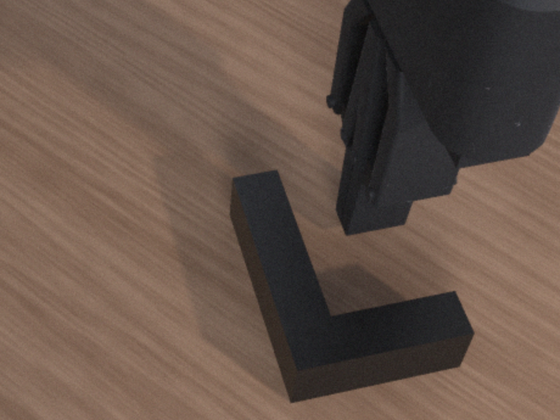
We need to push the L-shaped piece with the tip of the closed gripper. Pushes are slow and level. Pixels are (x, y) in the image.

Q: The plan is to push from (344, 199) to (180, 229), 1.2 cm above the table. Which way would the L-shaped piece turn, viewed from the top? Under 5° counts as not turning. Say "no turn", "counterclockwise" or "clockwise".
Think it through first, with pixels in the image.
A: In the image, it goes mostly left.
The center of mass is at (322, 302).
The push's line passes above the center of mass.
Pushing left, above the center of mass, turns it counterclockwise.
Answer: counterclockwise
